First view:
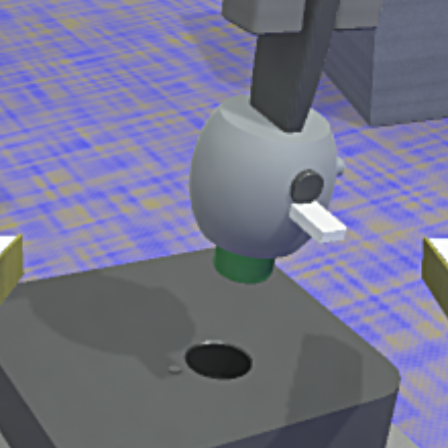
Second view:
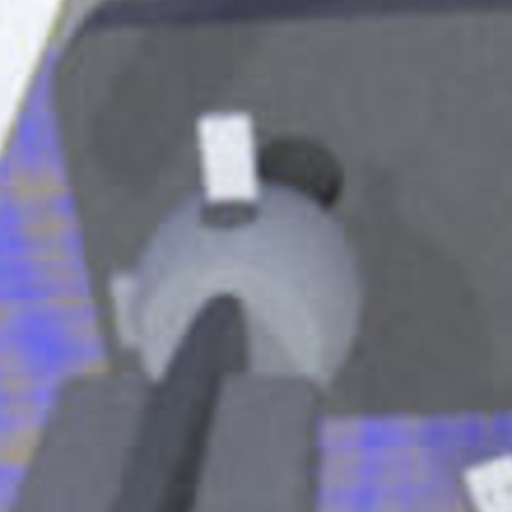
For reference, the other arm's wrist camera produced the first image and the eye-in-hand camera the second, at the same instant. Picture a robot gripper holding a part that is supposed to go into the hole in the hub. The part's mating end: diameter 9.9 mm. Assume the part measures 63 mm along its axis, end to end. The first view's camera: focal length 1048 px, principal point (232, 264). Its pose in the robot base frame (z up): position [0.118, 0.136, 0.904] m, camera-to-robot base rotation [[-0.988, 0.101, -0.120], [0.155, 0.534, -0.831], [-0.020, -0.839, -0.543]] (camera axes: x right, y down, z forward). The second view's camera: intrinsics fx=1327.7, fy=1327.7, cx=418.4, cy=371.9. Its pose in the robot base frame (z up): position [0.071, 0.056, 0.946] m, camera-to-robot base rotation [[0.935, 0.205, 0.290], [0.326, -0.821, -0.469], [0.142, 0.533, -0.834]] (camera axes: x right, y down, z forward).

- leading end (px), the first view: (242, 268)
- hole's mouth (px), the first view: (218, 359)
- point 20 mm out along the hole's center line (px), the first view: (231, 258)
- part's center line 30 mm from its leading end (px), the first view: (279, 98)
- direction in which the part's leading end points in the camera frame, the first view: [-0.18, 0.84, 0.51]
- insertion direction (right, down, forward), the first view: [-0.11, 0.87, 0.47]
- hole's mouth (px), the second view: (295, 180)
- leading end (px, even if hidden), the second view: (272, 234)
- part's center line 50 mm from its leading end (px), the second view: (179, 479)
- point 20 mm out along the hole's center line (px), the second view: (280, 255)
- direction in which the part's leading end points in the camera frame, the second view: [0.05, -0.48, 0.88]
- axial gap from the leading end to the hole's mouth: 19.4 mm
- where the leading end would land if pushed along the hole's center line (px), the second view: (288, 162)
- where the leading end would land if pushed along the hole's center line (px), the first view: (229, 366)

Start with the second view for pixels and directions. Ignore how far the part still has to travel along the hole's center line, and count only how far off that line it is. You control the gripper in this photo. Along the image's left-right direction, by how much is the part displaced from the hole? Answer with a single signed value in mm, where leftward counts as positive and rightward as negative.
+1.4 mm

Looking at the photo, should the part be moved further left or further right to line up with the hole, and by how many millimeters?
Further right, 1.4 mm

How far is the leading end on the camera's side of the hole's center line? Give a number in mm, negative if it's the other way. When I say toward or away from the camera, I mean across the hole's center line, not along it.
2.1

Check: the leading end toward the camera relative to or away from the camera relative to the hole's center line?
toward

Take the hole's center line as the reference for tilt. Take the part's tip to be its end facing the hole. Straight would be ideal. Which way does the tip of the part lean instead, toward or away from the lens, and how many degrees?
Away from the lens, 4°

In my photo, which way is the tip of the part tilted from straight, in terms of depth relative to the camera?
Away from the camera
